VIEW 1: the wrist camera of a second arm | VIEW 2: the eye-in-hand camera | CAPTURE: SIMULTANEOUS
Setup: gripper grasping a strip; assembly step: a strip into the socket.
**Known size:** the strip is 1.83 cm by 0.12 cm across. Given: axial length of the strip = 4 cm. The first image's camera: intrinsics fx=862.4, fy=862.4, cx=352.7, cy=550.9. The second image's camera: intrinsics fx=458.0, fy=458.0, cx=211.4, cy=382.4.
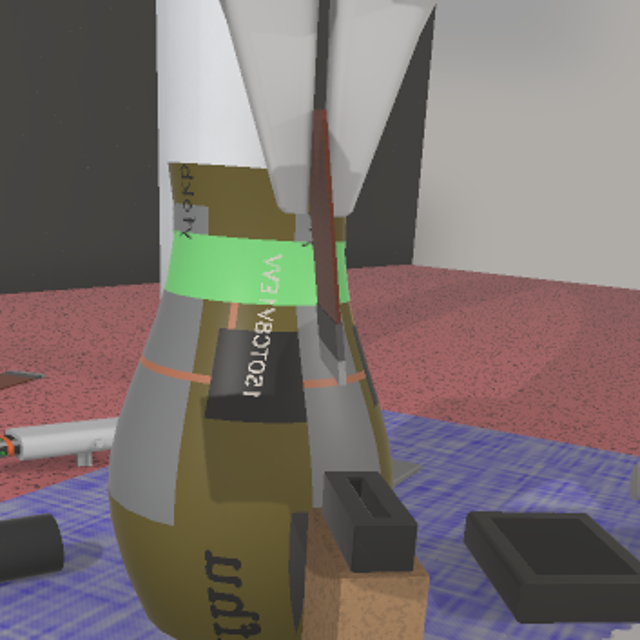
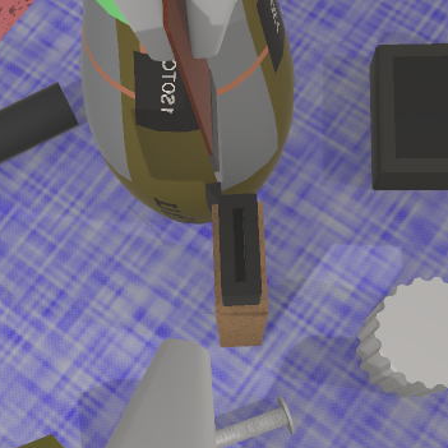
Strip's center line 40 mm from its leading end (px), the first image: (313, 112)
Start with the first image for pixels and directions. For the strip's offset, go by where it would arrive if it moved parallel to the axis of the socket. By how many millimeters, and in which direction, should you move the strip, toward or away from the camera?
14.4 mm toward the camera
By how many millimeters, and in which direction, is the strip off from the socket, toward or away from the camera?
14.4 mm away from the camera
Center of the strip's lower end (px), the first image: (332, 371)
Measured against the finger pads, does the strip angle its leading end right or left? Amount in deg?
Right, 8 degrees
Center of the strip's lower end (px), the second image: (218, 142)
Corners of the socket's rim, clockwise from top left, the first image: (348, 477), (362, 477), (389, 517), (373, 517)
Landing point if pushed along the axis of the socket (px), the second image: (221, 187)
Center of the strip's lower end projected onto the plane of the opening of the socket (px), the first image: (327, 467)
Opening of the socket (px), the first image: (367, 496)
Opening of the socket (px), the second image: (239, 243)
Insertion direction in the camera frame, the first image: [-0.07, 0.92, 0.38]
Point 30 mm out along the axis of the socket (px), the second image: (240, 171)
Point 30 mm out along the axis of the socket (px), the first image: (382, 309)
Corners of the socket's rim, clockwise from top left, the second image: (232, 207), (242, 207), (246, 280), (236, 281)
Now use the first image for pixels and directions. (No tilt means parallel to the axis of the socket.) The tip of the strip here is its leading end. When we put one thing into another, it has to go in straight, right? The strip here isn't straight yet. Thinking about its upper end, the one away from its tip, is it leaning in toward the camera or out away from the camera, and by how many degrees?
In toward the camera, 5 degrees.
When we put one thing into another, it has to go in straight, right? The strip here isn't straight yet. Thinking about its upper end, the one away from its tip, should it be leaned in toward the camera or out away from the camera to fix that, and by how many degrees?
Out away from the camera, 5 degrees.
